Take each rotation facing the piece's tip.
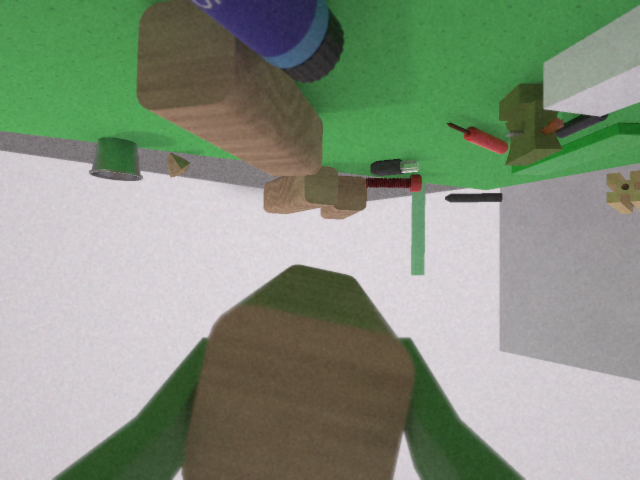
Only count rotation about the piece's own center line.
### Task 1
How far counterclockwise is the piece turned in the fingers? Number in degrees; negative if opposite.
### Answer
12.2
